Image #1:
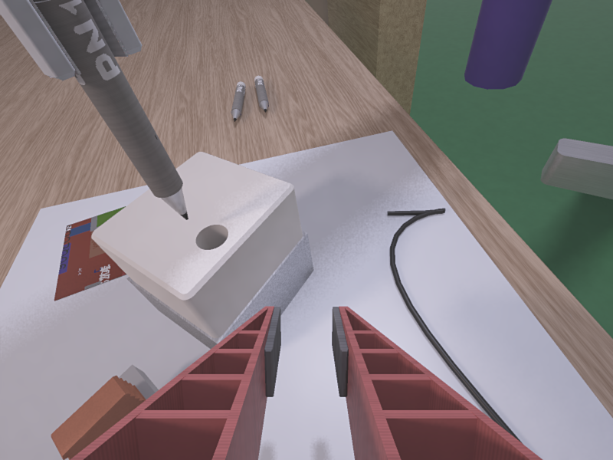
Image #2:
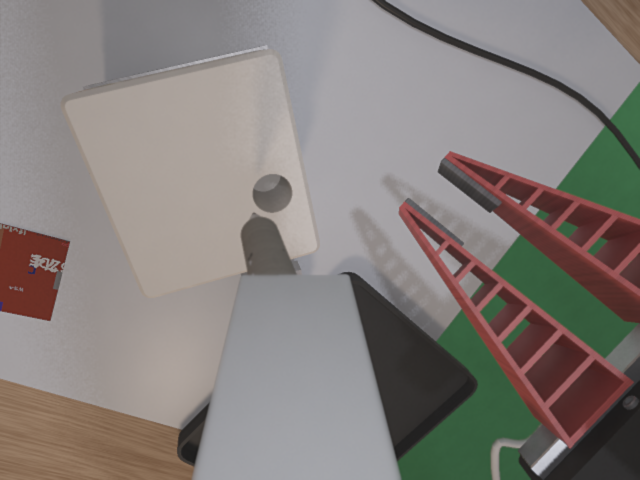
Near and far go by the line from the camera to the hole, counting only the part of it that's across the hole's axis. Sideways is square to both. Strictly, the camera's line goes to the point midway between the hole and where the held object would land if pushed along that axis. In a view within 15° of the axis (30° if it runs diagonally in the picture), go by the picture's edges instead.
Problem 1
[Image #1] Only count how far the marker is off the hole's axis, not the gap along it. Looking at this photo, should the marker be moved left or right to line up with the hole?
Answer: It should be moved right.

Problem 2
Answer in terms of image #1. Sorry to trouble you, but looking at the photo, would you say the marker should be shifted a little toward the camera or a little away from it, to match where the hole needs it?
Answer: toward
